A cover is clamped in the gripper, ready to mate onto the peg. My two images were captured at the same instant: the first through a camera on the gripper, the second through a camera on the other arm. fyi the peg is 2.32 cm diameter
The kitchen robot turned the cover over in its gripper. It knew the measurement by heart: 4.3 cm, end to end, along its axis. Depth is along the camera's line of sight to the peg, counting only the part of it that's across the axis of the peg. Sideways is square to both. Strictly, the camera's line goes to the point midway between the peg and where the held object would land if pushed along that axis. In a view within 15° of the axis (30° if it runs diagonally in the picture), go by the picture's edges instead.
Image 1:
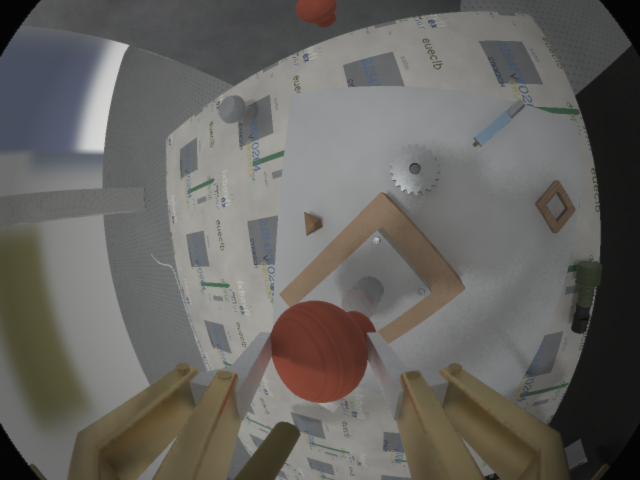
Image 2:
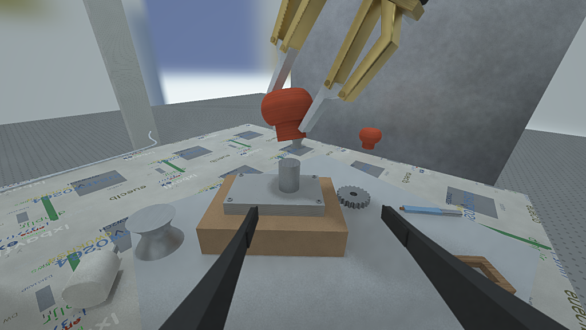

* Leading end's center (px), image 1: (356, 335)
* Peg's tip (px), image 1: (358, 306)
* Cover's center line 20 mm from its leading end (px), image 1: (330, 346)
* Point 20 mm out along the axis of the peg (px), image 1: (348, 319)
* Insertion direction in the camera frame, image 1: [0.43, -0.13, 0.89]
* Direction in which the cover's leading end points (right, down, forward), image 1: [0.73, 0.01, 0.69]
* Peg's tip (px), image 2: (289, 162)
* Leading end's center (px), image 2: (292, 139)
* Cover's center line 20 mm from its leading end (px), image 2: (288, 118)
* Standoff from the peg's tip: 0.028 m
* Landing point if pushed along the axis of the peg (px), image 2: (291, 166)
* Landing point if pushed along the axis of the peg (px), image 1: (369, 313)

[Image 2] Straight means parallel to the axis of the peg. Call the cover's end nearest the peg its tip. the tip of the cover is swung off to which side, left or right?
right

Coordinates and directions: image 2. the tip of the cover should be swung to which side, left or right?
left

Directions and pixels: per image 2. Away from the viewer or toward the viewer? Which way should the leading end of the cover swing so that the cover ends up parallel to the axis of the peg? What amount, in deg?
20° away

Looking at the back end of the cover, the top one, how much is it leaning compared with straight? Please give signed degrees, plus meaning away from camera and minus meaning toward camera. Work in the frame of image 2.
+20°

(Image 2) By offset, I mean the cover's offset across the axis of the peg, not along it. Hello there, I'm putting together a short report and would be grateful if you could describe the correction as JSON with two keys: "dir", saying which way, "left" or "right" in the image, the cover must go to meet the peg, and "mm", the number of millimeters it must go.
{"dir": "left", "mm": 2}

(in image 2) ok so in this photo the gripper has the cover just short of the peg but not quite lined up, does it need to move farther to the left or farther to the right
farther to the left

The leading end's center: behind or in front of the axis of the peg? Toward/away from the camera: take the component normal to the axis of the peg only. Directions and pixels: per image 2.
In front
